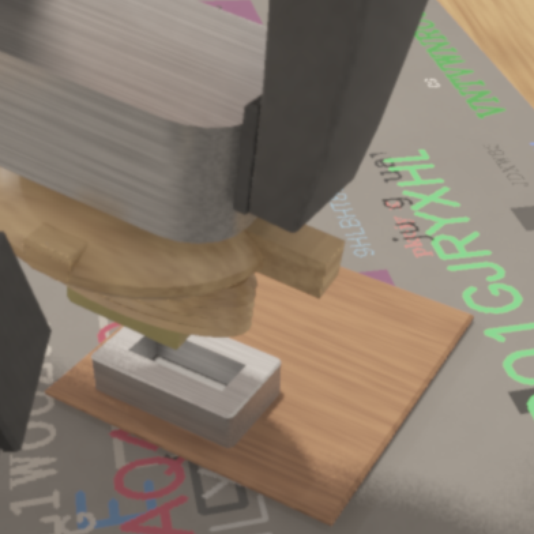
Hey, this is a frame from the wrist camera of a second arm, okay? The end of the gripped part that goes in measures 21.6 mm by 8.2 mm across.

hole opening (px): [187, 357]
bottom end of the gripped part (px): [136, 313]
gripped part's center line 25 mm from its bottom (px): [140, 192]
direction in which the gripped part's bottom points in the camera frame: [-0.19, 0.74, 0.65]
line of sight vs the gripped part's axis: 47 deg
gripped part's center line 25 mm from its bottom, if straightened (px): [124, 186]
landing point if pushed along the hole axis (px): [145, 408]
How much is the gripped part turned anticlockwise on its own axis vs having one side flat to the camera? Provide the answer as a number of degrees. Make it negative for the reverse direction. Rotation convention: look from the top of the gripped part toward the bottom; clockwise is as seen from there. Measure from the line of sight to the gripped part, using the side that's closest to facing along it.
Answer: -32
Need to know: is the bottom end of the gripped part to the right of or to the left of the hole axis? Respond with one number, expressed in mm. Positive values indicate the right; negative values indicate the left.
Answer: -8.4
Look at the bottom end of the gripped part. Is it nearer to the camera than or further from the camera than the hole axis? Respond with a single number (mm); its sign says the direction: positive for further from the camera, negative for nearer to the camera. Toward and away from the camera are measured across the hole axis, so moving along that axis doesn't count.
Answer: -13.1
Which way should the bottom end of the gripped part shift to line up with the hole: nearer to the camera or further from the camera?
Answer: further
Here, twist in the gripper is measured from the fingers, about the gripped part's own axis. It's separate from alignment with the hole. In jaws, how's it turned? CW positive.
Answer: -4°
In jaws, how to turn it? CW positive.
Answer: +4°
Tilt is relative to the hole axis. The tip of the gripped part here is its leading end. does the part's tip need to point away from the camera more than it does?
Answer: no
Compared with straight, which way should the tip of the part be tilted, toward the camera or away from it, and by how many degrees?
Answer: Toward the camera, 4°
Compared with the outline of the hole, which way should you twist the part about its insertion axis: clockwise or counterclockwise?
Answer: Twist it clockwise.
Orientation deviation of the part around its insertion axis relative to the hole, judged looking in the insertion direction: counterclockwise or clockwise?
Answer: counterclockwise
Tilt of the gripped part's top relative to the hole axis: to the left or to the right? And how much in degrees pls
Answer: right, 5 deg
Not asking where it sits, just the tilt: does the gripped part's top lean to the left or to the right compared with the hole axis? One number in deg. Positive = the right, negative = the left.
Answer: +5
